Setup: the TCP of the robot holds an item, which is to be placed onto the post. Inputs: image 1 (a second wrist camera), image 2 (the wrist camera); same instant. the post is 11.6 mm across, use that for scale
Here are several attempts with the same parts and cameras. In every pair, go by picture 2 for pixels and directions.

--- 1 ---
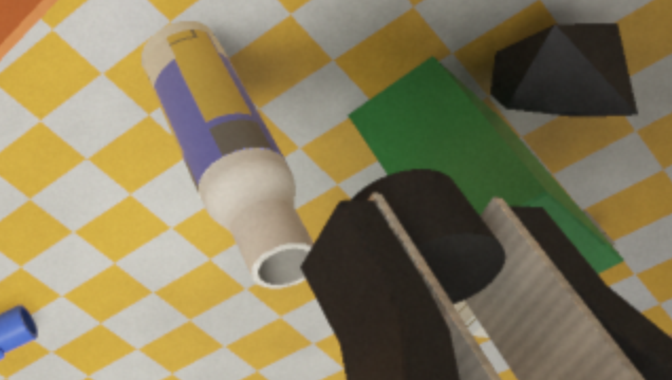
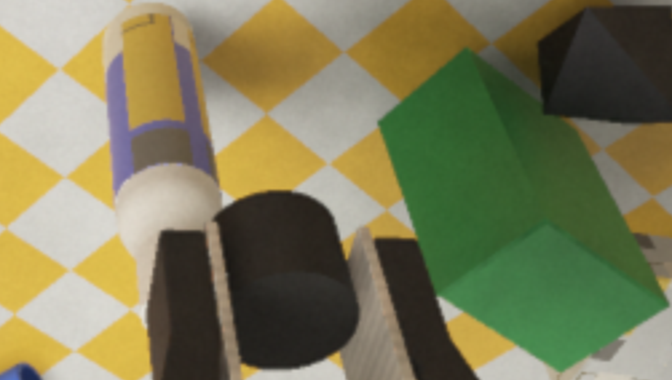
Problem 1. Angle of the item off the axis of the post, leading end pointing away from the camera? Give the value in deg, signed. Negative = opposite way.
0

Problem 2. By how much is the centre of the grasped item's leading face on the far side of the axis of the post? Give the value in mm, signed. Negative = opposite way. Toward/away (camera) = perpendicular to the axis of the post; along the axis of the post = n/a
-17.2

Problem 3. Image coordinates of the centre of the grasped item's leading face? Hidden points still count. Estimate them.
(268, 239)

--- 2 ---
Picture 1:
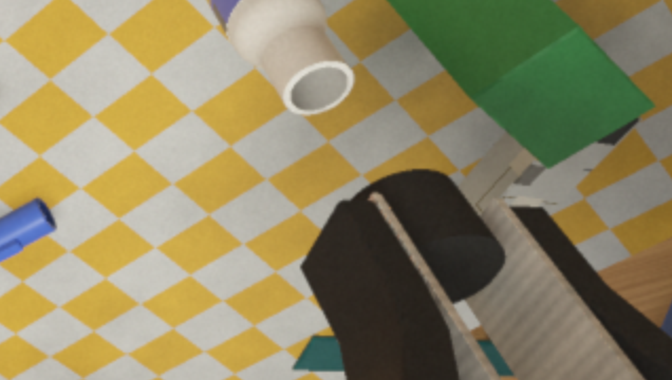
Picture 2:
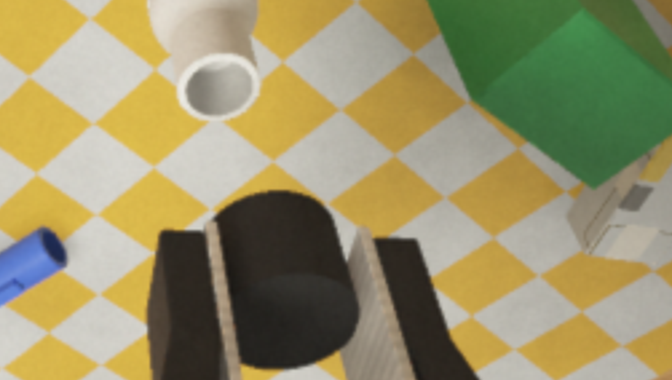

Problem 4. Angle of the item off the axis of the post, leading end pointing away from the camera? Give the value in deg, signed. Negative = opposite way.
-1

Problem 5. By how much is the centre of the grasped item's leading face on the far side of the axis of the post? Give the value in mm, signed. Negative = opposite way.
5.0

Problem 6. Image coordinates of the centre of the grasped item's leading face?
(267, 238)
